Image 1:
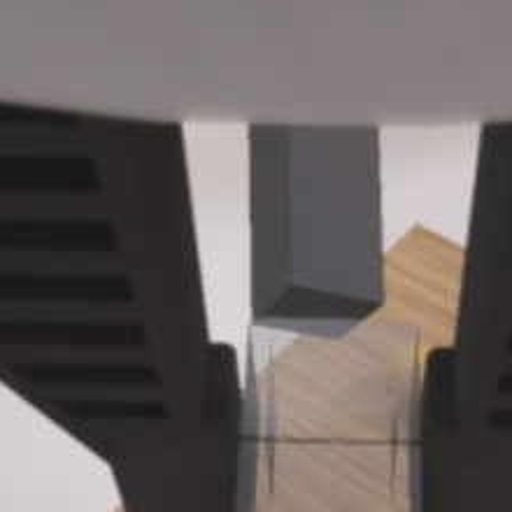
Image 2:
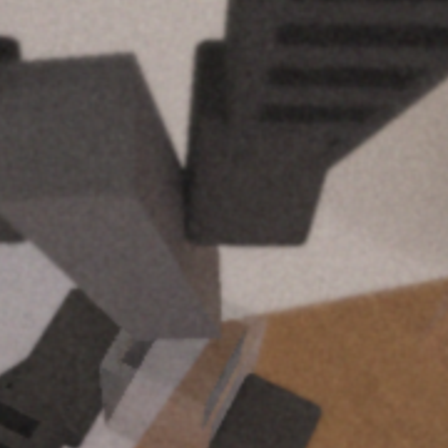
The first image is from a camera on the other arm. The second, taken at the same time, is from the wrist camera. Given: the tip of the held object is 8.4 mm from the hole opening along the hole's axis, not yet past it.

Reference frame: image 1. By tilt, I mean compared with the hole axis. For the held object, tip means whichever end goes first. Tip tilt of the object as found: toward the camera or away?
As found, the tip is tilted 17° away from the camera.
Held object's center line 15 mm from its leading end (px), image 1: (313, 178)
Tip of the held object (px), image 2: (177, 296)
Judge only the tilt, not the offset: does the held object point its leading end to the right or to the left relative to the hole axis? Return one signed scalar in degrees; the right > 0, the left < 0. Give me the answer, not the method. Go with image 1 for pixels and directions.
3
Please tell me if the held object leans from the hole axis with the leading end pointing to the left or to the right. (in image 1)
Right
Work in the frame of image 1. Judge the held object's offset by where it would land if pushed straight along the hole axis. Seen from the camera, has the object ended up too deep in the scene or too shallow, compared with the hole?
Too deep
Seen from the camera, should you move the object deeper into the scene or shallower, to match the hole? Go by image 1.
Shallower
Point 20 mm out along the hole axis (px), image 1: (338, 218)
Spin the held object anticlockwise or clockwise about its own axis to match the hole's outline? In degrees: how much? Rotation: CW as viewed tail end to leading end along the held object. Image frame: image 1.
Clockwise, 27°
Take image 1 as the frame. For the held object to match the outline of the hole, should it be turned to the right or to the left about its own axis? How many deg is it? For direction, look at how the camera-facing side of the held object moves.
Left, 27°
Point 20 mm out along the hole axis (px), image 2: (191, 268)
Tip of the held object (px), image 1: (316, 314)
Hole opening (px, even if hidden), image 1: (334, 372)
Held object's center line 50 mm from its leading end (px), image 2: (83, 159)
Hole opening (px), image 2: (184, 341)
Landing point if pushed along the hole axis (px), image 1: (314, 380)
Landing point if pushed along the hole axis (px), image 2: (175, 325)
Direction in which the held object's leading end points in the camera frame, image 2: [0.17, 0.22, 0.96]
